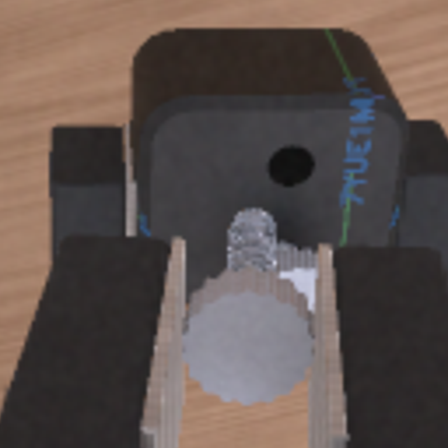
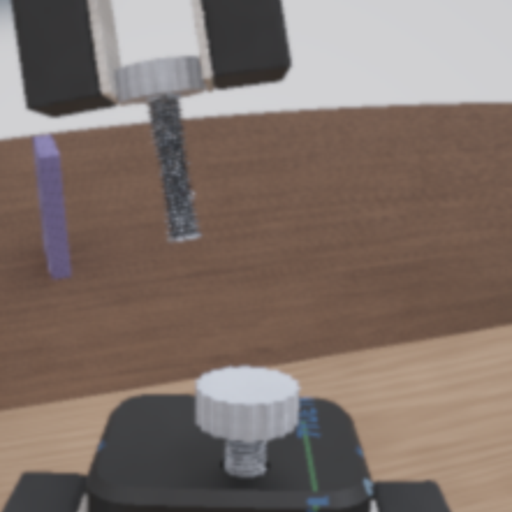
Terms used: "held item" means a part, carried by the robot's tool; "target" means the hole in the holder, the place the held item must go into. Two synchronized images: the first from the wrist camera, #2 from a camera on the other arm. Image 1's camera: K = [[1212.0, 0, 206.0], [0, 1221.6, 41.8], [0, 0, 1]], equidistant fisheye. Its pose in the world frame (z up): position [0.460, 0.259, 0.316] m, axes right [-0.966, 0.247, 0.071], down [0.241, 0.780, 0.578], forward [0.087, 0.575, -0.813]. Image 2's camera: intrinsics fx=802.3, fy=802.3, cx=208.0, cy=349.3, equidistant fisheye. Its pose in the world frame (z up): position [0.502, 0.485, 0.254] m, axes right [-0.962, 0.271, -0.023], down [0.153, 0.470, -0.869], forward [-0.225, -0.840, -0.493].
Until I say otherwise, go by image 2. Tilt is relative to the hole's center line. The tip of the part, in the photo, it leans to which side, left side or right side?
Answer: right

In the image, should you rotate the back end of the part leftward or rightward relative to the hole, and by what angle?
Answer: Rightward, 9.2°

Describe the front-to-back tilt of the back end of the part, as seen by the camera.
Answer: Leaning away from the camera

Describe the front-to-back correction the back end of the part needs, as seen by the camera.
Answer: Leaning toward the camera

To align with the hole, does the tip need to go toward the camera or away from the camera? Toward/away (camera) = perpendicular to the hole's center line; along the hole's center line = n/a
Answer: Toward

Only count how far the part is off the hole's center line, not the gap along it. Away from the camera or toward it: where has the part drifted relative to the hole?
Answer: Away from it

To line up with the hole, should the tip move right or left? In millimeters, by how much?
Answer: Right, 10 mm

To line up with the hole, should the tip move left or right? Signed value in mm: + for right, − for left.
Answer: 10
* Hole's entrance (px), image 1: (291, 166)
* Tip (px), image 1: (252, 228)
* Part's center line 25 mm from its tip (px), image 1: (248, 331)
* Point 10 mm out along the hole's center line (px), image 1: (302, 201)
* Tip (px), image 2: (184, 238)
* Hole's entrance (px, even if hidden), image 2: (244, 417)
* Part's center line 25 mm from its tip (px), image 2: (161, 87)
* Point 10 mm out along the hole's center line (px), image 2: (246, 359)
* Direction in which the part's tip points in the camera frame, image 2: [0.15, 0.97, 0.21]
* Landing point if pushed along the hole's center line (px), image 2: (184, 398)
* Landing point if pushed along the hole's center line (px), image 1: (226, 124)
